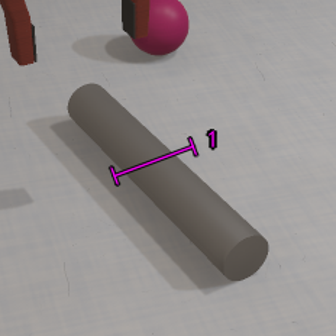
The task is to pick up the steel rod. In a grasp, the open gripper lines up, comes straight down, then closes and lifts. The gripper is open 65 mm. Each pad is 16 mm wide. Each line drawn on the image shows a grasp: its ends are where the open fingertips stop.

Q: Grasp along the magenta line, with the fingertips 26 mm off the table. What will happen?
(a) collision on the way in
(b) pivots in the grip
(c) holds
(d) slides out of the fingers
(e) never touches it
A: d
